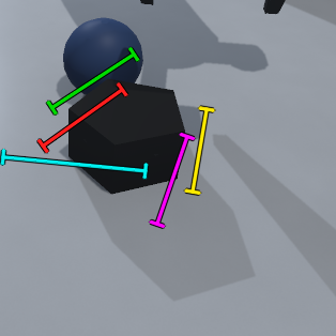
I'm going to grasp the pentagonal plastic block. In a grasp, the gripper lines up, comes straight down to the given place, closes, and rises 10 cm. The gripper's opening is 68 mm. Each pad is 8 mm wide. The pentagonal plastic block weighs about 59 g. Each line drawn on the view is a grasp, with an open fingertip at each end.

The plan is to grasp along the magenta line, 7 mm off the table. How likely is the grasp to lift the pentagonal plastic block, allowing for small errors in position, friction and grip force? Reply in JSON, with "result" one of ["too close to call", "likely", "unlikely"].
{"result": "unlikely"}
